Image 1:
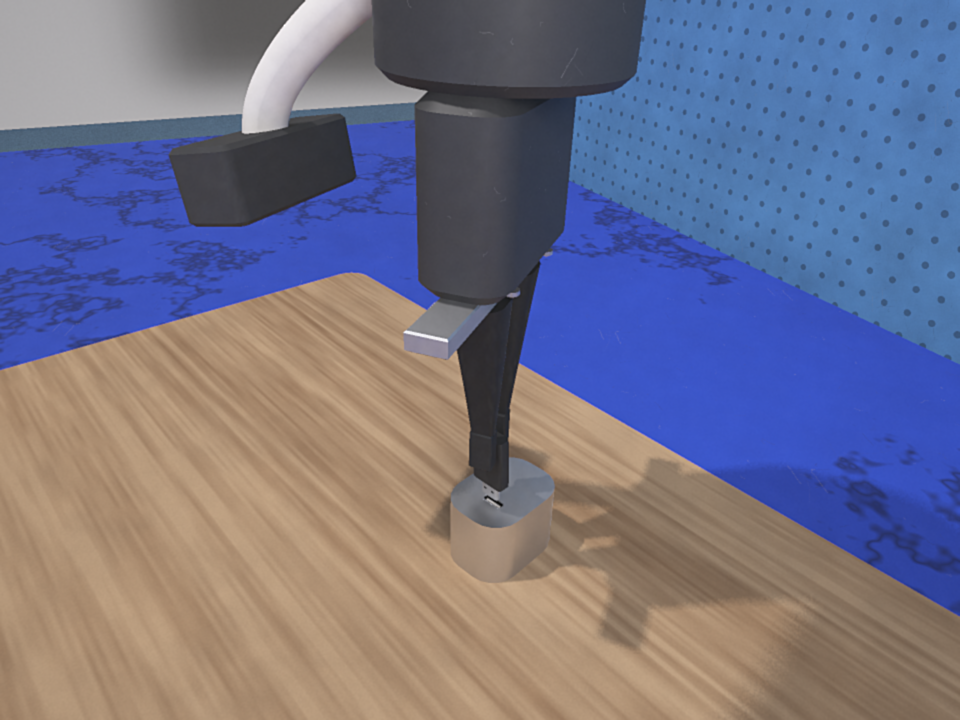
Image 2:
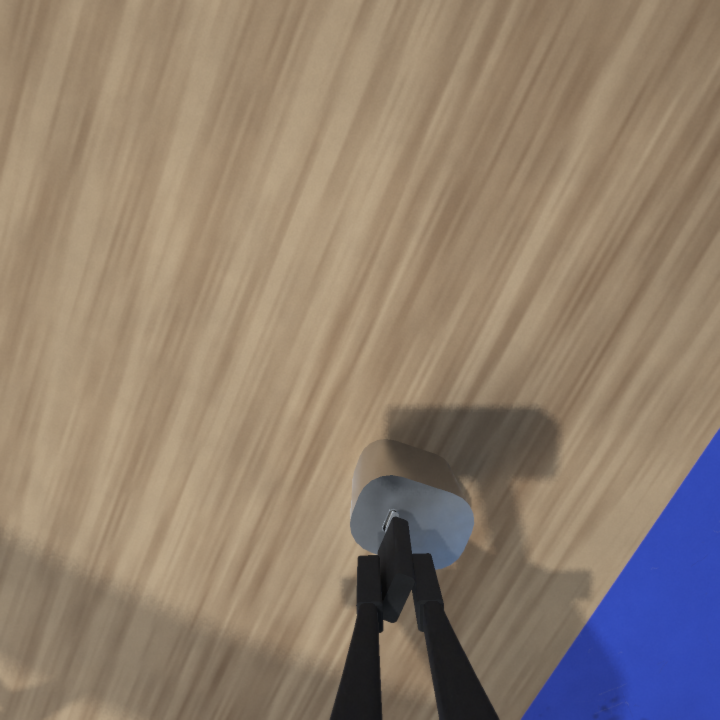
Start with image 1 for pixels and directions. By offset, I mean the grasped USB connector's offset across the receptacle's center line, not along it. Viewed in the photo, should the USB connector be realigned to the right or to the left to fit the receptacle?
Right

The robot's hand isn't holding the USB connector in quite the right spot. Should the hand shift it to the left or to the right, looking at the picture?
It should shift it to the right.

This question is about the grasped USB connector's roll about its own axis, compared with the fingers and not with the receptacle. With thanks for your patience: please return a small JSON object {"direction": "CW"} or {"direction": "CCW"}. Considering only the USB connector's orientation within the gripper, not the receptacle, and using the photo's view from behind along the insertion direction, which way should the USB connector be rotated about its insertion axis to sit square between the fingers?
{"direction": "CCW"}

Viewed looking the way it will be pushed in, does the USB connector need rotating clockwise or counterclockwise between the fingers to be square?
counterclockwise

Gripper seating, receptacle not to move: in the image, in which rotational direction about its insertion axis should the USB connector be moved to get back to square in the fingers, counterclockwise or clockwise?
Counterclockwise

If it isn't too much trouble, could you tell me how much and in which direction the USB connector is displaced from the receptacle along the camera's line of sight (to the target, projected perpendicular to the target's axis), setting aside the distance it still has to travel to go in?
0.9 mm away from the camera

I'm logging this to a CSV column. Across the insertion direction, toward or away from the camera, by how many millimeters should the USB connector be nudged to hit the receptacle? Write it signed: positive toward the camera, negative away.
0.9

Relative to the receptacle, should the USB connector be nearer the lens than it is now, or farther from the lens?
Nearer
